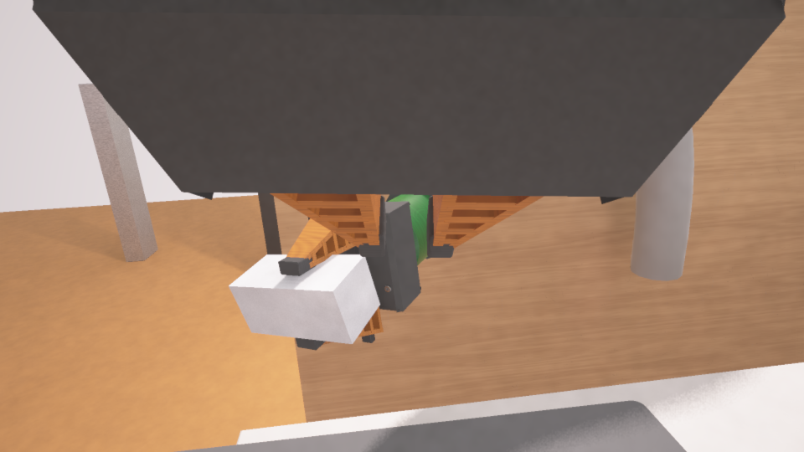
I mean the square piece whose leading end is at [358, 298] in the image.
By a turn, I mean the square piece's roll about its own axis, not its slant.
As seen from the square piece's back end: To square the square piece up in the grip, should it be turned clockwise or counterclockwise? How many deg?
Counterclockwise, 11°
